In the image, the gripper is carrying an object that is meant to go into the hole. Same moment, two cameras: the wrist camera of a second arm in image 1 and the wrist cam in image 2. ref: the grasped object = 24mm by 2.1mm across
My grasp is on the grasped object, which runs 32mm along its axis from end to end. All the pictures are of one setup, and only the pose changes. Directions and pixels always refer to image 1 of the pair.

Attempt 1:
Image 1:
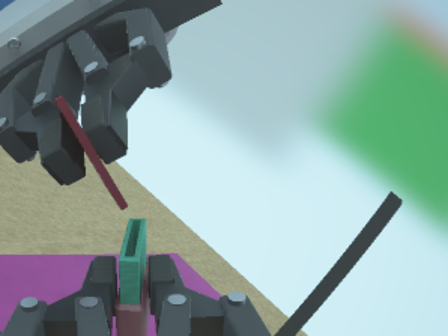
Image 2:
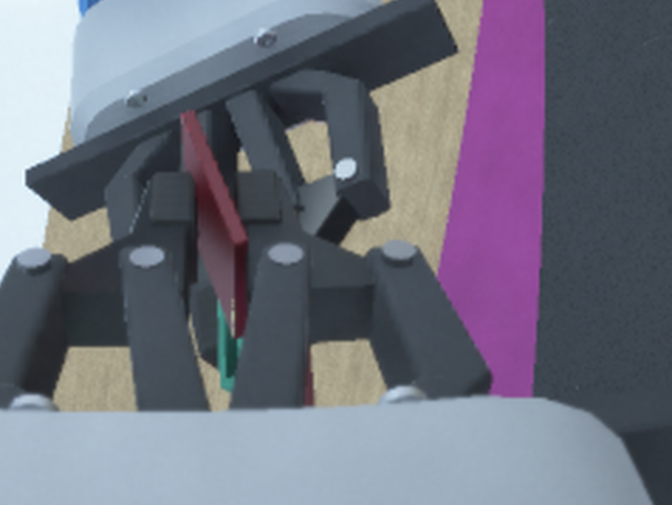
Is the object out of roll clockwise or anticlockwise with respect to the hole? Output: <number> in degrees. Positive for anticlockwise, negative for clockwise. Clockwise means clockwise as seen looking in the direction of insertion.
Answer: 18

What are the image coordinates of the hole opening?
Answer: (133, 237)

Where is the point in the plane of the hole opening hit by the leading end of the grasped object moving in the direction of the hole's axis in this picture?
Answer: (119, 238)

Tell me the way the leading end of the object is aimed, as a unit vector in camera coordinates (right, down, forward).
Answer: [0.48, 0.82, 0.32]

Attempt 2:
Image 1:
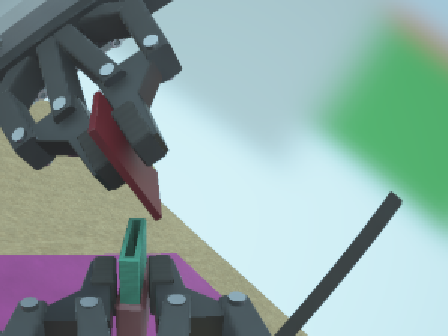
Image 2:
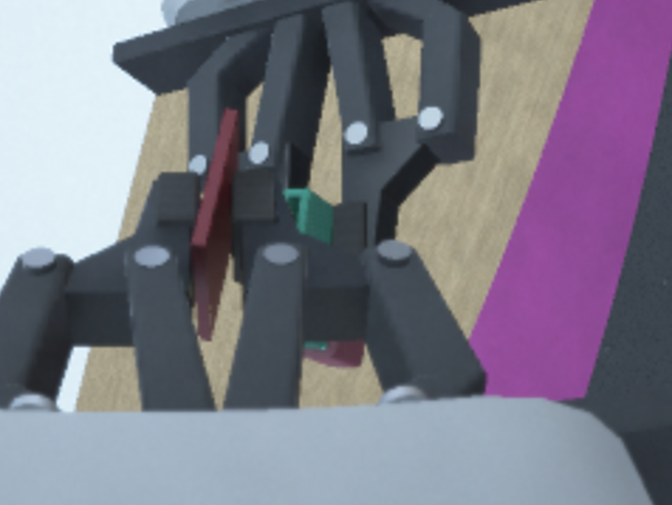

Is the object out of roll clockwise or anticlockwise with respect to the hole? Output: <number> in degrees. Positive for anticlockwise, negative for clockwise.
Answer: 2

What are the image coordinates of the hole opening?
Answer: (133, 237)

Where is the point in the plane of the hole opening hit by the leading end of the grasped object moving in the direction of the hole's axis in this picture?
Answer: (157, 228)

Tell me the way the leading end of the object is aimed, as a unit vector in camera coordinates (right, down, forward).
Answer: [0.51, 0.67, 0.54]

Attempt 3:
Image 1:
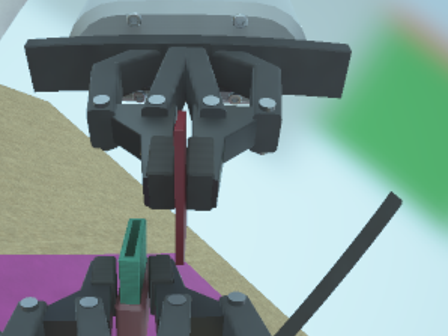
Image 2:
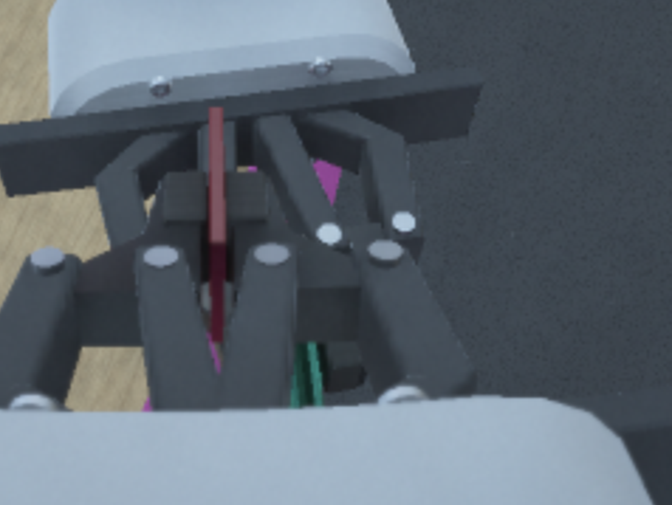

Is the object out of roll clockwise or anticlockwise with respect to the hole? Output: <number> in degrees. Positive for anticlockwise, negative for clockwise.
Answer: -2

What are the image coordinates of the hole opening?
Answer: (133, 237)

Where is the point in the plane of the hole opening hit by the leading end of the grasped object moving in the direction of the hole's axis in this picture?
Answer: (181, 258)

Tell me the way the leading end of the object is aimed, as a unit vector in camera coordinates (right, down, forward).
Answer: [0.03, 0.92, 0.39]

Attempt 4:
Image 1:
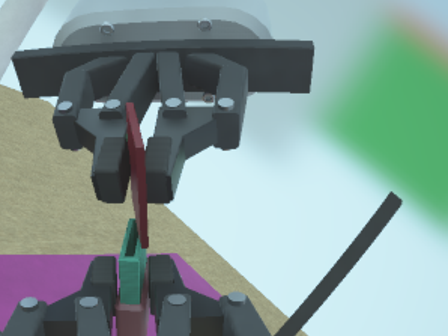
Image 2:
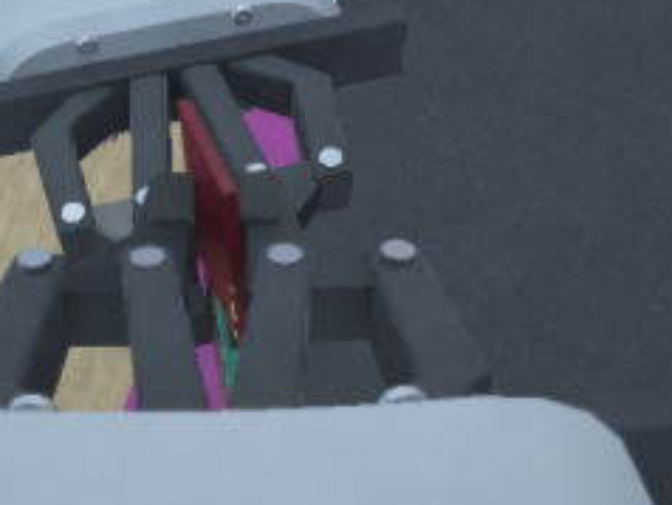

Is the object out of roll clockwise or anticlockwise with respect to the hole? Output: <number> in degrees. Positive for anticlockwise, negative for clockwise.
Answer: 11

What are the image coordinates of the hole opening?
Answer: (133, 237)

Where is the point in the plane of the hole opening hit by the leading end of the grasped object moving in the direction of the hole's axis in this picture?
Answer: (139, 231)

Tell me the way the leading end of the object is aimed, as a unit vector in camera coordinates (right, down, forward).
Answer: [0.03, 0.77, 0.64]

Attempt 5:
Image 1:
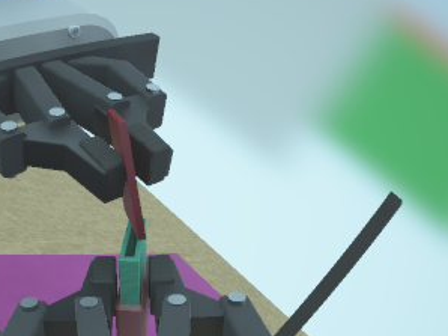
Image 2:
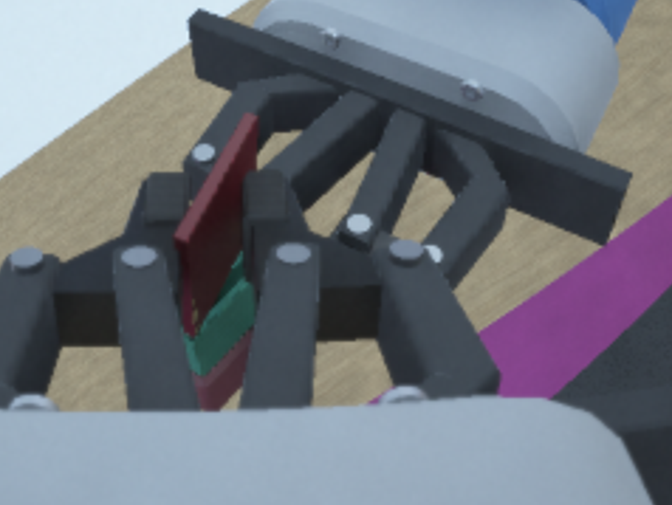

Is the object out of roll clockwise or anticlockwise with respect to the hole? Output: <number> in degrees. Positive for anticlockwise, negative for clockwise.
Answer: 16

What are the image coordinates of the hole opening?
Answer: (133, 237)

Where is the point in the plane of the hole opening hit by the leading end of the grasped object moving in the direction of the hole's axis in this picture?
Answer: (134, 233)

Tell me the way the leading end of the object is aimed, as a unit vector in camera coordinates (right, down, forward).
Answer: [0.15, 0.91, 0.38]
